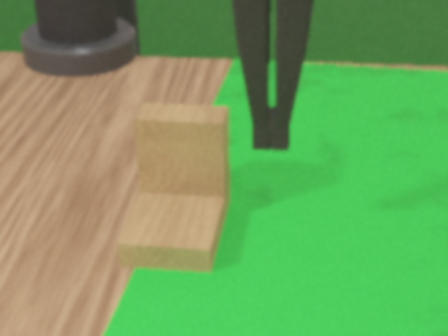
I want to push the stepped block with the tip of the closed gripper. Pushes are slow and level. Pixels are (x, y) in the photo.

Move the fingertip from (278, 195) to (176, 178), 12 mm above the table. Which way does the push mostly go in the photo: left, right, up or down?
left

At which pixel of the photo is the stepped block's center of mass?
(180, 186)

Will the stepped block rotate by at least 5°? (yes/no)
yes
